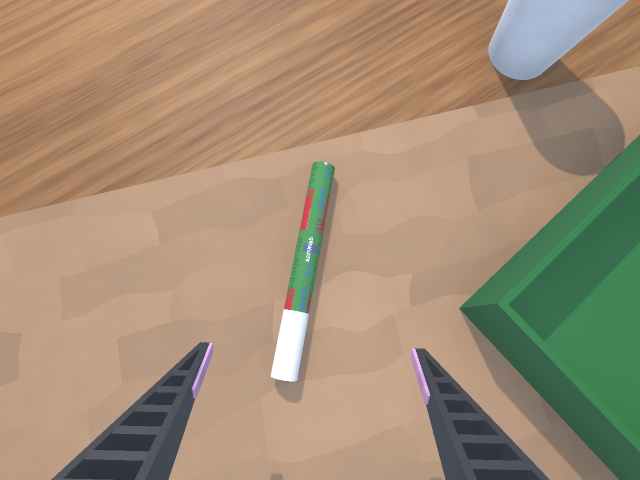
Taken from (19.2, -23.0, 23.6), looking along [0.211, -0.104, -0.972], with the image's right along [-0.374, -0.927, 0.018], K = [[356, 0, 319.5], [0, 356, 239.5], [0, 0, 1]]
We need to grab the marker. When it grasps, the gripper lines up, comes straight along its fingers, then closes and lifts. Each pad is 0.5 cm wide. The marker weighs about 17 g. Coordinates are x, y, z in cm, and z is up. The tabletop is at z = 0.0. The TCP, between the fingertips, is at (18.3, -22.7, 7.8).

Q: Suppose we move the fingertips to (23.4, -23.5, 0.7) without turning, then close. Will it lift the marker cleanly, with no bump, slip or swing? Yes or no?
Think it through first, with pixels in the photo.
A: Open fingertips: (231, 259) and (360, 263)
Their height above the table: 0.7 cm
Way in: clear.
The fingers overlap it by 1.4 cm from their tips.
Width at the pads: 1.6 cm
Once gripped, the pads press on it about 10° from head-on.
Weight: about 17 g
Center of mass: (304, 265)
The pads can hold that.
Answer: Yes
